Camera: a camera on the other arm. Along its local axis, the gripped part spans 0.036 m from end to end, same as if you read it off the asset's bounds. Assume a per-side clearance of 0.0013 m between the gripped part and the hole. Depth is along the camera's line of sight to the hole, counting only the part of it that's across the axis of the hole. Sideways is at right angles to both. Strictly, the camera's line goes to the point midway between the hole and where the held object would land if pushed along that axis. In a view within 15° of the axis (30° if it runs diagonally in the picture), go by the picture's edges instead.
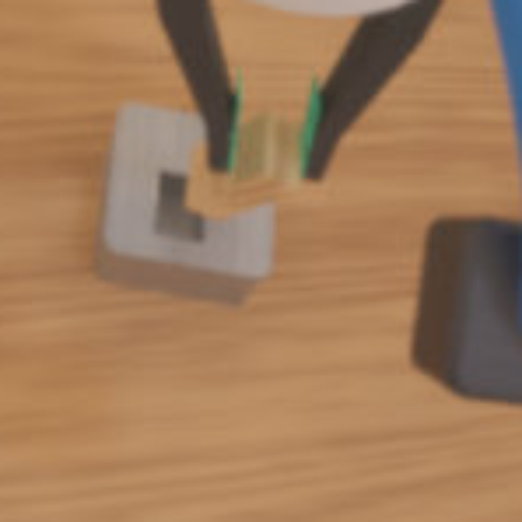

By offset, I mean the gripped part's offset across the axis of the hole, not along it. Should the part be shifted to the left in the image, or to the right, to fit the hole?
It should be shifted to the left.
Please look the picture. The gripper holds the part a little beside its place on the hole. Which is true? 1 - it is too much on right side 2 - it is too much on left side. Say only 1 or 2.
1
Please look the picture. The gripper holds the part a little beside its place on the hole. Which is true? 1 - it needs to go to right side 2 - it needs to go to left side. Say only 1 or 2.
2
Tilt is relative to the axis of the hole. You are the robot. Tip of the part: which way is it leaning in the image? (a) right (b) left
b
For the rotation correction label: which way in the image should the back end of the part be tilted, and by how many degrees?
Left, 25°
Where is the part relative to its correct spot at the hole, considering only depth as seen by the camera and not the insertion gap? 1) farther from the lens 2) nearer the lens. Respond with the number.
1
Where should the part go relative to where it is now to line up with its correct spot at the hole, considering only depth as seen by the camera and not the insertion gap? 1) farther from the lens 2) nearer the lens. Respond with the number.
2
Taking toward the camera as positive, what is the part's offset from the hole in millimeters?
-3.1 mm
